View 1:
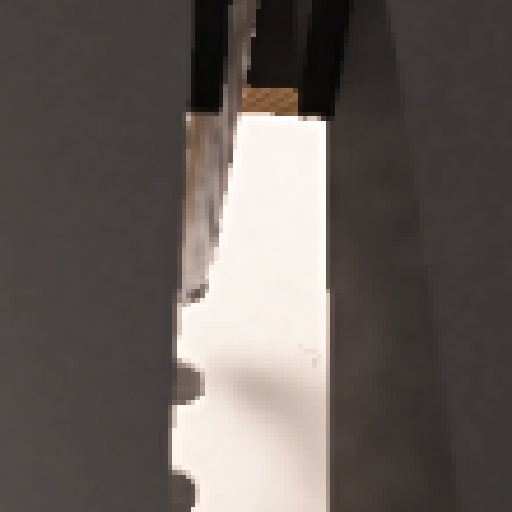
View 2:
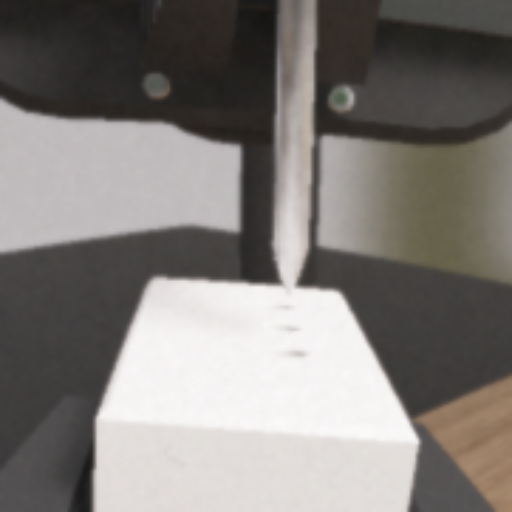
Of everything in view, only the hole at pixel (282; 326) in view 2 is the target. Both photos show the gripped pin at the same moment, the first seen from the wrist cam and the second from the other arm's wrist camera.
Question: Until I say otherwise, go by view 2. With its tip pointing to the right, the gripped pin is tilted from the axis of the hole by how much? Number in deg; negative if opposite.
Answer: 2.7
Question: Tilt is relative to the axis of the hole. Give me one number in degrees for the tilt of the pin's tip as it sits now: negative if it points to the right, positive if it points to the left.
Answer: -2.7°
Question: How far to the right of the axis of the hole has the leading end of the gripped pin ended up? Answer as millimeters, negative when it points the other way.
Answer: 0.3
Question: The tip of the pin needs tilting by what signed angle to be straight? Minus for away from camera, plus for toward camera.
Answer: +12.0°
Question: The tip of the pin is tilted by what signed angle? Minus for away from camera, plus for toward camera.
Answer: -12.0°
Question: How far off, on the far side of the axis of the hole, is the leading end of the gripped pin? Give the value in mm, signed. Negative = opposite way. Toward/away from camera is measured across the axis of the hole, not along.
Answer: -4.3
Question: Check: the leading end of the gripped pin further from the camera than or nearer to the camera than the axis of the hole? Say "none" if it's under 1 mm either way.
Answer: nearer
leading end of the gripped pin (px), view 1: (184, 305)
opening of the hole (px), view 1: (178, 382)
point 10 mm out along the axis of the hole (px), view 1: (184, 307)
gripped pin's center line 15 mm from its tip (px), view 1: (209, 153)
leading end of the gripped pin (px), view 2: (288, 294)
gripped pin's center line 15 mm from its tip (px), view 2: (293, 157)
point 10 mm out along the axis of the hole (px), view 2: (290, 237)
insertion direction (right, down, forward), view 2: [-0.06, 0.93, 0.37]
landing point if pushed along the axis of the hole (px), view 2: (284, 336)
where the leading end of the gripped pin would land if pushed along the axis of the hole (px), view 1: (181, 339)
